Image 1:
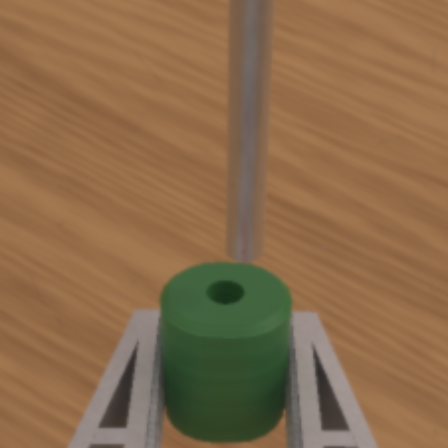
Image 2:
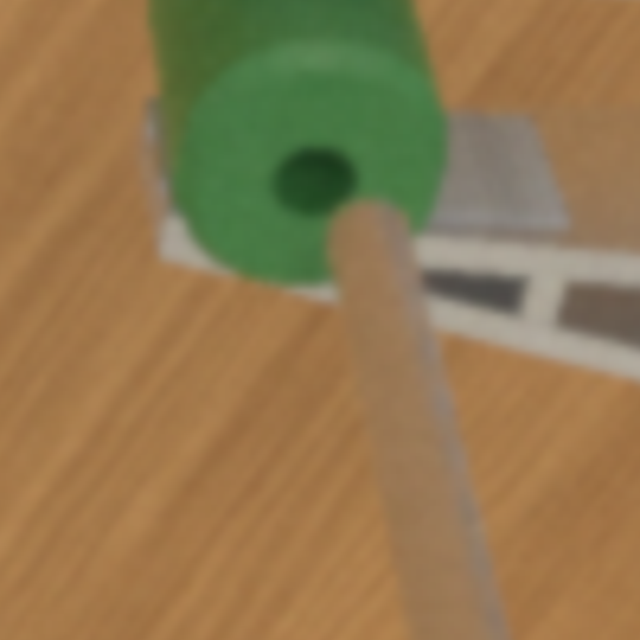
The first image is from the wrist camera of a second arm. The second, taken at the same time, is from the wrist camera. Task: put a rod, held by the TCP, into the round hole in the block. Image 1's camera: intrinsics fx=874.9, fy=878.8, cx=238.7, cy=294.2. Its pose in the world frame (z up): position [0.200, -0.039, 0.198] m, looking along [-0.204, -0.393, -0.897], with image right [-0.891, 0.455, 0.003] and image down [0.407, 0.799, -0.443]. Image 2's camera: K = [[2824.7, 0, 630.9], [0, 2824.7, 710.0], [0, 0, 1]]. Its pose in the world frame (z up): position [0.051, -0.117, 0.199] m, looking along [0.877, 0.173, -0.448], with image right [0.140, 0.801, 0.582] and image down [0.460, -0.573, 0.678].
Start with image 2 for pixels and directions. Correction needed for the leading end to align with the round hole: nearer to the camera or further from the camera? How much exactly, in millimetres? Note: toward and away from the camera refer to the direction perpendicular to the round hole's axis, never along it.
further, 2 mm

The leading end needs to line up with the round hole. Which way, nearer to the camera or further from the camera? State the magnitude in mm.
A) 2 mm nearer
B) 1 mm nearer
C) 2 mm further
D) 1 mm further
C

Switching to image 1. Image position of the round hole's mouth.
[225, 292]

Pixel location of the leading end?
[244, 250]

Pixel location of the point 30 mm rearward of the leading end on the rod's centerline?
[251, 13]

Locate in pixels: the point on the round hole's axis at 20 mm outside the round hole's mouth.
[227, 158]

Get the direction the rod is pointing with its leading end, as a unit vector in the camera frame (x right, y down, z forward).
[-0.02, 0.78, 0.62]

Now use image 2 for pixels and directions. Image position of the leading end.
[367, 235]

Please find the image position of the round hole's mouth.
[314, 182]

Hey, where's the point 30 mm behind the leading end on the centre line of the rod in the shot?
[454, 619]

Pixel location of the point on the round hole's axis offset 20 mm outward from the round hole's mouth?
[363, 411]

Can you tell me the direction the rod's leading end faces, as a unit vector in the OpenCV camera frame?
[-0.20, -0.73, 0.65]

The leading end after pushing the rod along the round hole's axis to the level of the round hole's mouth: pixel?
[348, 151]

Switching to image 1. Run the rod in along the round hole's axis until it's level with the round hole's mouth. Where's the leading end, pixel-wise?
[243, 300]
